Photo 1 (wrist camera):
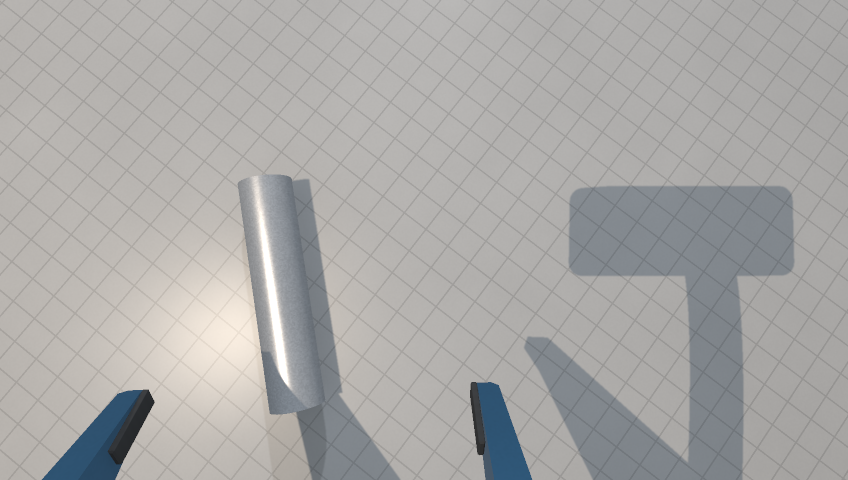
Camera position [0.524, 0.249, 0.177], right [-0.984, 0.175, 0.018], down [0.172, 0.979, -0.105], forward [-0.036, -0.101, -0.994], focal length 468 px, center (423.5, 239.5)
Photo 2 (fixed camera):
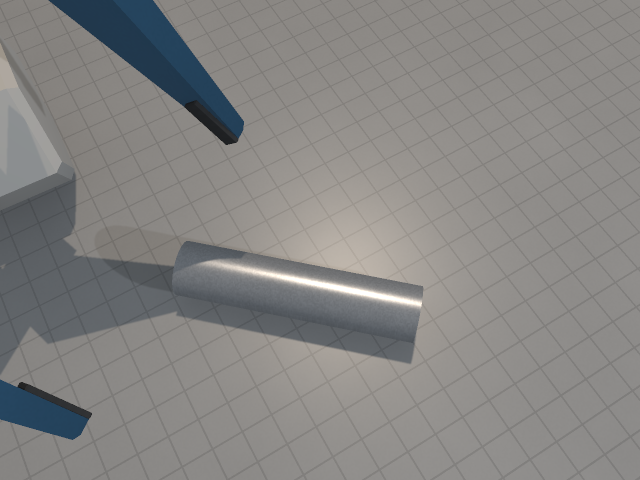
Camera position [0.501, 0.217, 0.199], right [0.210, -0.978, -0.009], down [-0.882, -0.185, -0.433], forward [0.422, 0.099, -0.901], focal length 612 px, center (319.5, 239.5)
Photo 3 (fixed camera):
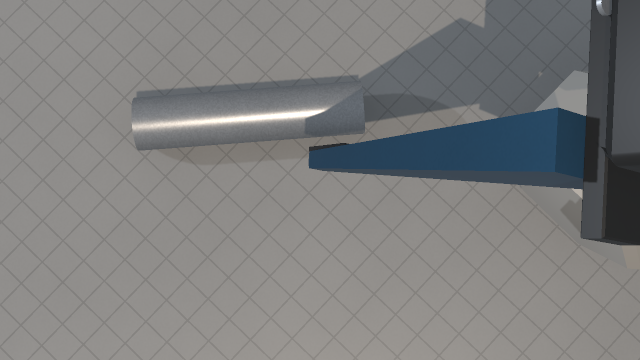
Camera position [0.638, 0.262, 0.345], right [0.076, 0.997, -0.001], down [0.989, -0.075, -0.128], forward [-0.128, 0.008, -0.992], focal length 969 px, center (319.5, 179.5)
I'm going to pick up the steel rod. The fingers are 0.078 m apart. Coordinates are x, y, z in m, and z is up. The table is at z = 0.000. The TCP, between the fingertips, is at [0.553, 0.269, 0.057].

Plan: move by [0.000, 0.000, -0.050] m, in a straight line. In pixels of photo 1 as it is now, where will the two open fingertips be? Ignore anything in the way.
[232, 363] and [453, 358]

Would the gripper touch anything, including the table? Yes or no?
No

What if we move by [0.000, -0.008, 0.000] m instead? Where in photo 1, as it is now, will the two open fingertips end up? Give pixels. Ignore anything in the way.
[148, 361] and [464, 355]

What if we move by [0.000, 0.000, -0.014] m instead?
[180, 383] and [464, 377]

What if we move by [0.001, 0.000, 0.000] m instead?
[150, 395] and [467, 388]

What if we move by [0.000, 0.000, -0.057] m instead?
[239, 360] and [452, 355]
